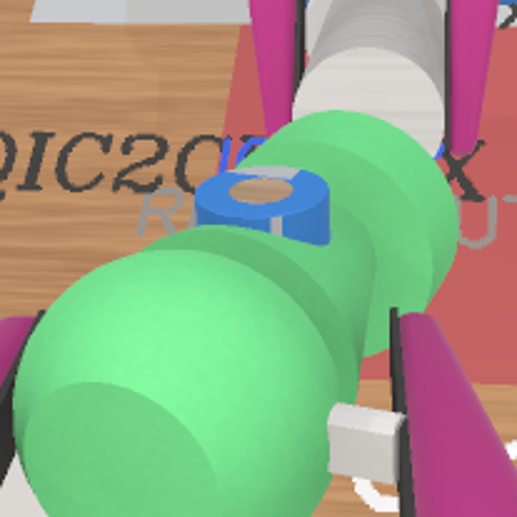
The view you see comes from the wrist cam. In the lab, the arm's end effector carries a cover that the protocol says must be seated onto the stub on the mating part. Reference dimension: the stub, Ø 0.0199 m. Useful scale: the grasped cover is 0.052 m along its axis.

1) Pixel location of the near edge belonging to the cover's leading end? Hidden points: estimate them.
(368, 113)
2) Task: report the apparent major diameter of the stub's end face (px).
152 px
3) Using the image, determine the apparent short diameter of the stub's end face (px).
143 px
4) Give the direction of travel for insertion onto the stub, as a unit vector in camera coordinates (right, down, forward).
[0.06, -0.34, 0.94]
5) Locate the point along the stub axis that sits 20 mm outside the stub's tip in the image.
(357, 178)
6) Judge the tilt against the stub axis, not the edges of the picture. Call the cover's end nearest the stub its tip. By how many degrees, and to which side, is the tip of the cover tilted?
15° to the right
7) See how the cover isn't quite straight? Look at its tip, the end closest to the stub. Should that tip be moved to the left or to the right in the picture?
Left
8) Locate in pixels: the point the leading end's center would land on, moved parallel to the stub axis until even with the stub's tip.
(364, 143)
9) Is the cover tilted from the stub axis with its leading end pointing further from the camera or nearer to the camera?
nearer
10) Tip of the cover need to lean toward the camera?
No
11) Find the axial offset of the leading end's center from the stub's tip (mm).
23.6 mm
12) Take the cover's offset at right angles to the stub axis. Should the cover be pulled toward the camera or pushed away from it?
pulled
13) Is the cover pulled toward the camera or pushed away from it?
pushed
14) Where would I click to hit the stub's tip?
(368, 121)
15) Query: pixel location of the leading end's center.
(351, 215)
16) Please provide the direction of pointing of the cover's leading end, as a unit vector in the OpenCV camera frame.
[0.32, -0.33, 0.89]
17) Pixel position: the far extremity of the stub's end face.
(355, 190)
